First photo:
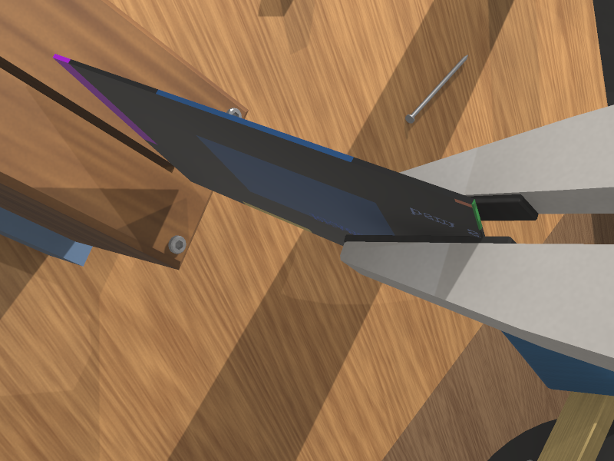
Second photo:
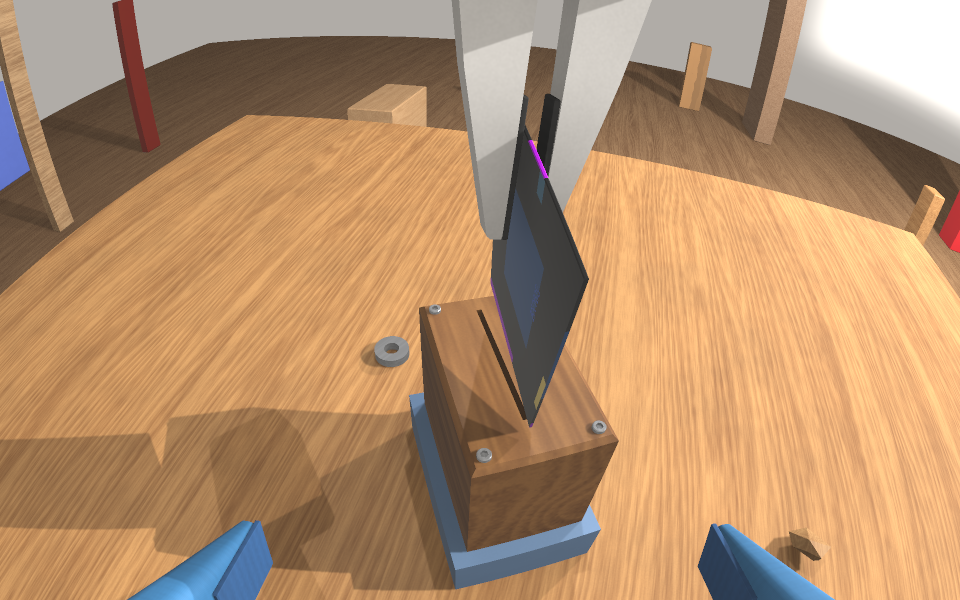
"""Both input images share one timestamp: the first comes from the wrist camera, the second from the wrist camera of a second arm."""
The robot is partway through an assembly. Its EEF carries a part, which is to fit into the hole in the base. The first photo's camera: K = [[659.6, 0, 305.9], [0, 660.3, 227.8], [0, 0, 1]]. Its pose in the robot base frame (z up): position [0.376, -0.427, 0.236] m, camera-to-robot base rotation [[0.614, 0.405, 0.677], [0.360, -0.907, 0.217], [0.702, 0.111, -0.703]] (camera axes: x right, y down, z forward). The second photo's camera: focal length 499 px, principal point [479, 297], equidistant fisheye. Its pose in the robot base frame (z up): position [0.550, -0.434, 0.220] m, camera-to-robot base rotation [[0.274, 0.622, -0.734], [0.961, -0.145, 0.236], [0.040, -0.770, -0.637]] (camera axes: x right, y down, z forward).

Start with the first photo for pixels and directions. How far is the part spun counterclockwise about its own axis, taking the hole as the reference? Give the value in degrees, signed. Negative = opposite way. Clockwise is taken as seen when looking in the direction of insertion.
-3
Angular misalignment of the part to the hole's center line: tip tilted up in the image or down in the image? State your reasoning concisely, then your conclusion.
Tip at [133, 127]
50 mm back along its center line: [314, 198]
If it were straight, that would be at [282, 128]
The difference has a component of 74.3 px down in the image
At about 5.53 px/mm, that's 74.3 / 5.53 = 13.4 mm
Its rear end leans asin(13.4 / 50) = 16° that way, so its tip points up in the image
Answer: Up
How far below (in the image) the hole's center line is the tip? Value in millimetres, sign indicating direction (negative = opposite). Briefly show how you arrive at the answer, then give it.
Tip at [133, 127], hole at [83, 113]
Gap along the axis ≈ 11.0 mm
Pushed straight in, it lands at [109, 127]
Its miss has a component of 13.7 px down in the image
Scale that way ≈ 4.34 px/mm
Offset = 13.7 / 4.34 = 3.2 mm
Answer: 3.2
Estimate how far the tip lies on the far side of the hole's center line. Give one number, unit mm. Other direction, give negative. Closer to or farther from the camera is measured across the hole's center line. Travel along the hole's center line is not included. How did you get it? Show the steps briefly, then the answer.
The first photo: tip at [133, 127], hole at [83, 113]
The second photo: tip at [510, 351], hole at [500, 359]
Let g be the gap along the axis, d the offset away from the first photo's camera, and s the offset downward in the first photo
s ≈ 3.2 mm
In the first photo it looks 10.3 mm out along the axis: 0.44 g + 0.9 d - 0.02 s = 10.3
In the second photo it looks 3.1 mm out along the axis: 0.69 g - 0.44 d - 0.58 s = 3.1
Solving: g = 11.1 mm, d = 6.1 mm
Answer: 6.1
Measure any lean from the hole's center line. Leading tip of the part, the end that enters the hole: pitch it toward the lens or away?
Away
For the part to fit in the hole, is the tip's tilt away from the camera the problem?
No
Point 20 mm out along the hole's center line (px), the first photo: [128, 112]
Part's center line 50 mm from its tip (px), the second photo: [523, 266]
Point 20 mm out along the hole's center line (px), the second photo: [504, 317]
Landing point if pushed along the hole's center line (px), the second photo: [507, 373]
